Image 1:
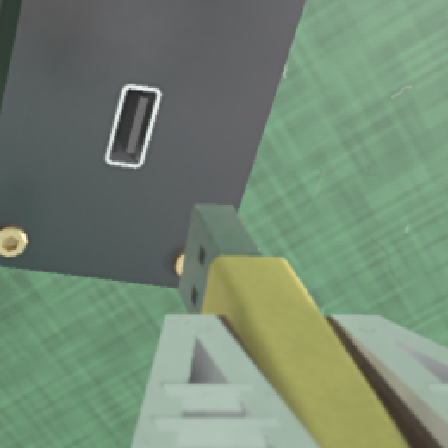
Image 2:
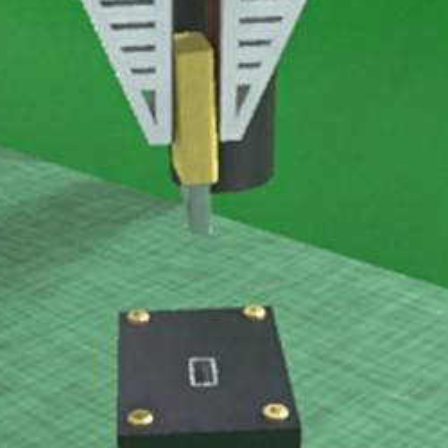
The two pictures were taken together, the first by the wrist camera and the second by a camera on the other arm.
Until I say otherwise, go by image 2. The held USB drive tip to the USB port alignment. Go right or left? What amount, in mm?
0.8 mm right
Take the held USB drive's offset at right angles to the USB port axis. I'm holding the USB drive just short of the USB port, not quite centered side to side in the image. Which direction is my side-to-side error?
Leftward.
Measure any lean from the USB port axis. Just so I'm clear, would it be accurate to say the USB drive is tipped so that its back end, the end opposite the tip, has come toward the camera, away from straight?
Yes
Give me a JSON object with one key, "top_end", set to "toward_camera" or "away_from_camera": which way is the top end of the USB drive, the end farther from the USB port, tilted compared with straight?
{"top_end": "toward_camera"}
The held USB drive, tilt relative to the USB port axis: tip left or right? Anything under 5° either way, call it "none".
none
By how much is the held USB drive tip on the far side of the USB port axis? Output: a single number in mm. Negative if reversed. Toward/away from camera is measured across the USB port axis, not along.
-0.1
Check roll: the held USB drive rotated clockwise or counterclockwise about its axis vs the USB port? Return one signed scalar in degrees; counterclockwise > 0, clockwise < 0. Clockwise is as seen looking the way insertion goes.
7
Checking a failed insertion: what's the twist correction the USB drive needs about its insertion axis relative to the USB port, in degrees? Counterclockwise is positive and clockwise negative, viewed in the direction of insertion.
-7°
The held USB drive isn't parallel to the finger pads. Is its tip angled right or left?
right
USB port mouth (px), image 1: (132, 127)
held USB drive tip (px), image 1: (204, 248)
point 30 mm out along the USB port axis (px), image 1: (190, 216)
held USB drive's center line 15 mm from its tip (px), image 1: (246, 331)
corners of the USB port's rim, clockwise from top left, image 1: (126, 87), (158, 92), (138, 164), (107, 160)
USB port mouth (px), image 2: (203, 371)
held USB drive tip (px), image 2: (197, 224)
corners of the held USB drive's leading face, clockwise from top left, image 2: (183, 215), (202, 212), (211, 234), (192, 236)
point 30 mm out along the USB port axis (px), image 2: (201, 257)
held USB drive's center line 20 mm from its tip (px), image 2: (193, 137)
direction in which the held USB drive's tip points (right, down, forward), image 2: [0.05, 0.79, 0.62]
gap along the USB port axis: 38.0 mm
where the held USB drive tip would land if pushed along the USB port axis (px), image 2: (199, 371)
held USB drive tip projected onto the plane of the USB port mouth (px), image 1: (127, 126)
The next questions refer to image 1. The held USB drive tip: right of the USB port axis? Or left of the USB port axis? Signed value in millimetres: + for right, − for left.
-0.8
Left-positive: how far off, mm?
0.8 mm
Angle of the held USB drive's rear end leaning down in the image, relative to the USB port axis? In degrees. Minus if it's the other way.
2
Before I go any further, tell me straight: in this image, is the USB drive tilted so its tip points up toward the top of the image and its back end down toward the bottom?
Yes
